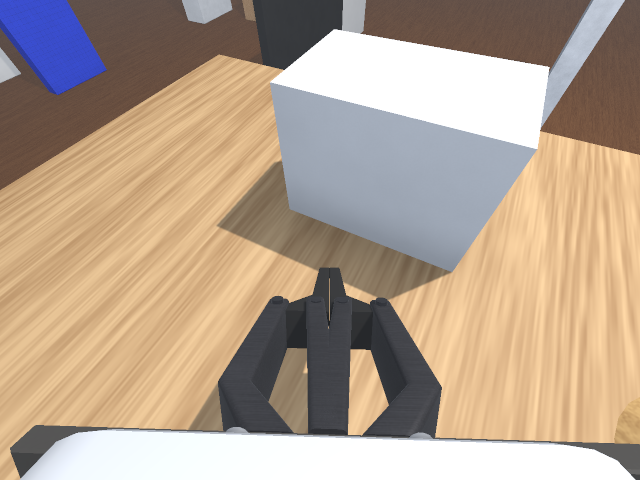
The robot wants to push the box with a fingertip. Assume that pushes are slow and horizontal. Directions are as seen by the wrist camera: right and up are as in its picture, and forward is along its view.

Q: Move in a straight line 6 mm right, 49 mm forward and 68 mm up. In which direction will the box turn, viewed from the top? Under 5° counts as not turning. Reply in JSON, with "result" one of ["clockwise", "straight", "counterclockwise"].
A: {"result": "clockwise"}

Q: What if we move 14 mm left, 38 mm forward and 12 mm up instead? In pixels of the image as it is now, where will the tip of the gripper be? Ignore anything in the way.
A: (306, 255)

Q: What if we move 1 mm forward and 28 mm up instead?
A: (329, 229)

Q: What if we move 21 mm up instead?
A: (329, 242)

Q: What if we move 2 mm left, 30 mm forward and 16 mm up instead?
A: (324, 250)

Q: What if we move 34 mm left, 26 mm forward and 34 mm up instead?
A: (272, 222)

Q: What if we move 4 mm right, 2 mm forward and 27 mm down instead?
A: (335, 330)
